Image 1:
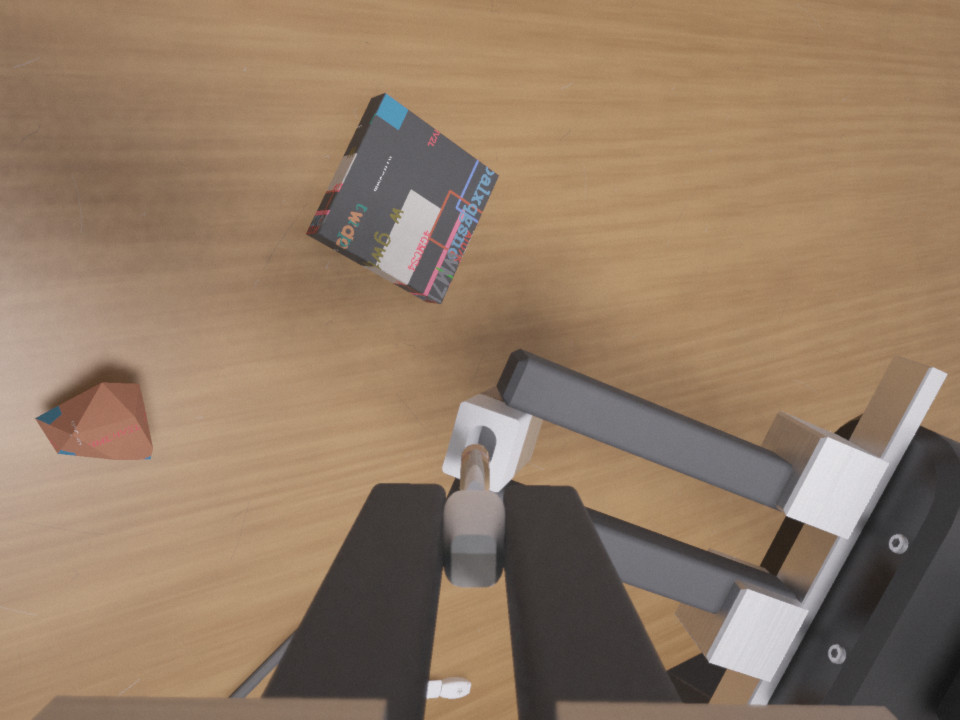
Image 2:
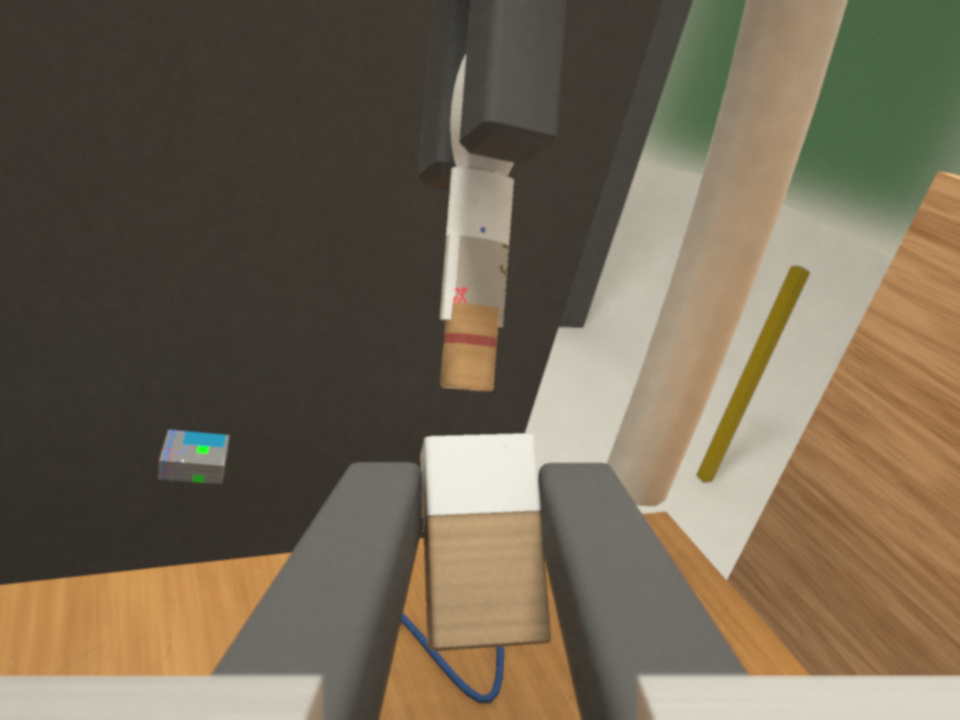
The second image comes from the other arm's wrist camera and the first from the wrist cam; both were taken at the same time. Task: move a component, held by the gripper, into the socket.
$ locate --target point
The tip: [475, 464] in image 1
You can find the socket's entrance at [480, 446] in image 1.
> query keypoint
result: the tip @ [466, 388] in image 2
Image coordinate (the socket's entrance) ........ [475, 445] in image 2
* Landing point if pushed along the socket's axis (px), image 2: [469, 442]
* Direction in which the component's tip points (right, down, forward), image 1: [0.00, -0.09, 1.00]
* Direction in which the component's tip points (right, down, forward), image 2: [-0.07, 0.99, -0.07]
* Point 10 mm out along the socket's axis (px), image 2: [472, 392]
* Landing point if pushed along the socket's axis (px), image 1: [487, 454]
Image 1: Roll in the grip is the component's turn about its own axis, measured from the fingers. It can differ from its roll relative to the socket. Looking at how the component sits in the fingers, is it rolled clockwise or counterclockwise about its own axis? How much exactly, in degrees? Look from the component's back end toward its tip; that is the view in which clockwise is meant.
0°
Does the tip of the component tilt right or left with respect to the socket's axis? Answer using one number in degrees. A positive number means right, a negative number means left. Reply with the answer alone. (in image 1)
-17
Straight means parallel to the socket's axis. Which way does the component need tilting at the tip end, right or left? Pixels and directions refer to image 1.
Right
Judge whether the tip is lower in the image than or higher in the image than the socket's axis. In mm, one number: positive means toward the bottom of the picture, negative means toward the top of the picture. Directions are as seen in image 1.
2
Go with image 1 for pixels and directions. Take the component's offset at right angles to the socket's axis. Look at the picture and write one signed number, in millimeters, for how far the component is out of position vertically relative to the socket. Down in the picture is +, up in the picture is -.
+2 mm
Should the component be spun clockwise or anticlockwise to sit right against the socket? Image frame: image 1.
clockwise
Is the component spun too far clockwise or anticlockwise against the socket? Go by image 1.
anticlockwise
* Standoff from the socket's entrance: 10 mm
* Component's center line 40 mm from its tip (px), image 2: [483, 174]
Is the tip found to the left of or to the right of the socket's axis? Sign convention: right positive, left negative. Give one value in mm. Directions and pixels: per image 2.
-1
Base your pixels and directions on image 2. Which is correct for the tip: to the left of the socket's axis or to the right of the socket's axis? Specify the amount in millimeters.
Left, 1 mm
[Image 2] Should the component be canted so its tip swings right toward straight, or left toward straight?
Right
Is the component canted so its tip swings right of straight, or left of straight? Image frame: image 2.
Left
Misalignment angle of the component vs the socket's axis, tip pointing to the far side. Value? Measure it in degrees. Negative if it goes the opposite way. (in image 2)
15
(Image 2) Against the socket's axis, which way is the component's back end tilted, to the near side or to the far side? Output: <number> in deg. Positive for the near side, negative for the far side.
15
